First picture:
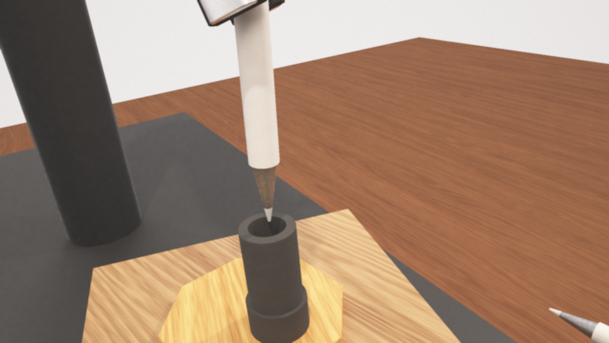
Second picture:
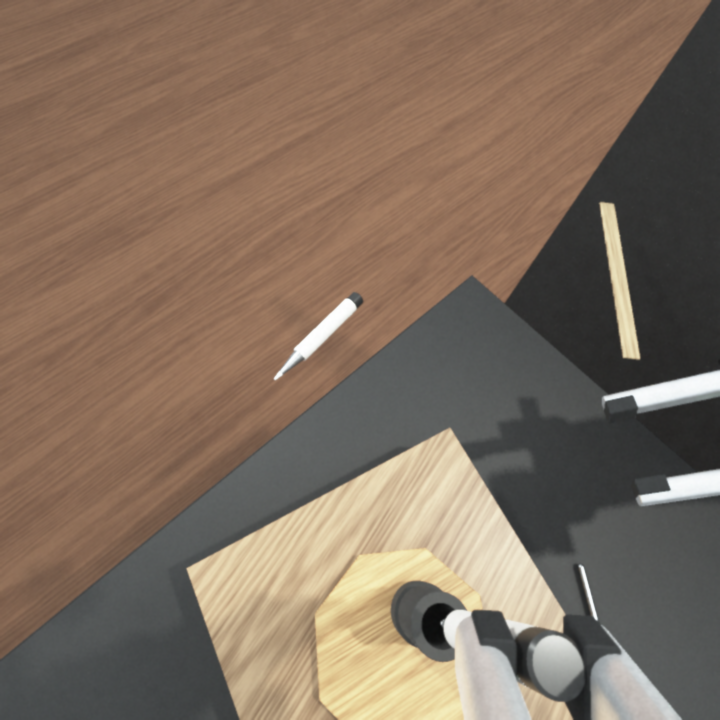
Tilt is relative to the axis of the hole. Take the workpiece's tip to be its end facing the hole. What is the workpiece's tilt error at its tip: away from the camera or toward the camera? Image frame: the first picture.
The tip is off by 2° away from the camera.

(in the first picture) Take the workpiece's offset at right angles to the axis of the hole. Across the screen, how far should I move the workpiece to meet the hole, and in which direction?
1.5 mm to the left

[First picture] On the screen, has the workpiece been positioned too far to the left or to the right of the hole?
It has been positioned too far to the right.

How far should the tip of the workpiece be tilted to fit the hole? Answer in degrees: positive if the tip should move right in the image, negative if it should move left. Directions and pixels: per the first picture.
+2°

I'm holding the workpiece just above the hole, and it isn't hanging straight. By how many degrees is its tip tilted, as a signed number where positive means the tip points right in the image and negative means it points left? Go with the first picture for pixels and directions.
-2°

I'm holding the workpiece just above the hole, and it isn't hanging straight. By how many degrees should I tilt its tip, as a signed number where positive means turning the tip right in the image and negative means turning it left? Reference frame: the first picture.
2°
